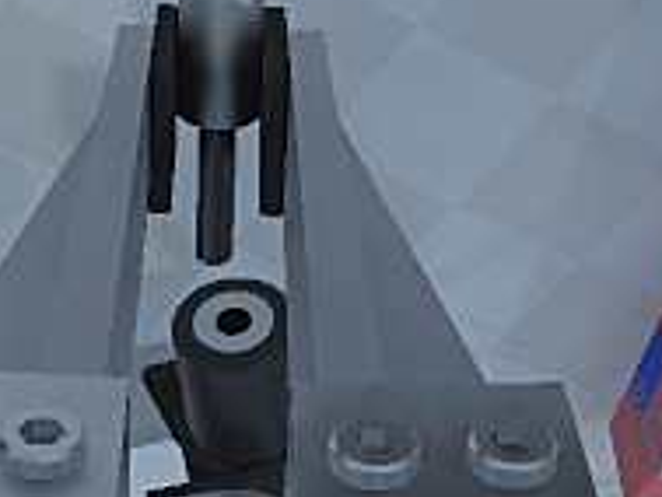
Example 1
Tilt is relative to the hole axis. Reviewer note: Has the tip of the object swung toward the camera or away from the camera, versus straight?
The tip has swung 15° toward the camera.
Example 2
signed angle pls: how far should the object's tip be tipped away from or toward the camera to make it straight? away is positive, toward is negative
+15°
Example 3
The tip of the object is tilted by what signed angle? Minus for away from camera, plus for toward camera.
+15°
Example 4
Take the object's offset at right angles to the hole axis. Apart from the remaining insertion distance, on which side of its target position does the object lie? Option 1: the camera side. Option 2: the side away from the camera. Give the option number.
1
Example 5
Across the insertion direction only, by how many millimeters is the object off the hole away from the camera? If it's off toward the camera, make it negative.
-5.0 mm
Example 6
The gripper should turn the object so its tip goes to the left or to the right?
So the tip goes to the right.
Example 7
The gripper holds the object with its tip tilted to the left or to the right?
The tip is tilted to the left.
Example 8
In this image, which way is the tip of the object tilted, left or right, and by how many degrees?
Left, 9 degrees
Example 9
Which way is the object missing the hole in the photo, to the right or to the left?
It's missing it to the left.
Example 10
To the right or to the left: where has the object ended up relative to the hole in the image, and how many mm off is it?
To the left, 1.1 mm
